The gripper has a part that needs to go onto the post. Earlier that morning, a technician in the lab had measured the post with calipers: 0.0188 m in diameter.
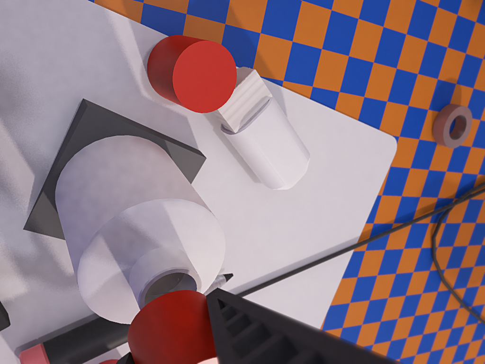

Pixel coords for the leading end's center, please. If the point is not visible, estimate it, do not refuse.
(171, 325)
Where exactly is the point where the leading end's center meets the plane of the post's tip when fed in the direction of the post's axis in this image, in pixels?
(162, 306)
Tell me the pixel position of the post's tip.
(171, 294)
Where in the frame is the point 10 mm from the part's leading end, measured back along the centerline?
(184, 352)
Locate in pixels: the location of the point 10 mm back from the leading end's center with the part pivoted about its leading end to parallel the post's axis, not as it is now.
(184, 352)
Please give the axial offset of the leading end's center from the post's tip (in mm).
7.9 mm
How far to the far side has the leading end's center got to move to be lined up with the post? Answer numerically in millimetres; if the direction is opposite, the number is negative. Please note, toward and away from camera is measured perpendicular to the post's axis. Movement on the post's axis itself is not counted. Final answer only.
-2.5
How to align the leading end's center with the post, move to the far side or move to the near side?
Near side
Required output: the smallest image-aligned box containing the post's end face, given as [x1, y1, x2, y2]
[138, 267, 202, 321]
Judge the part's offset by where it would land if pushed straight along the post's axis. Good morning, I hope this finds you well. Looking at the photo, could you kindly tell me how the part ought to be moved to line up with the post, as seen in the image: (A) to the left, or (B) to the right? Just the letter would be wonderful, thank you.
B
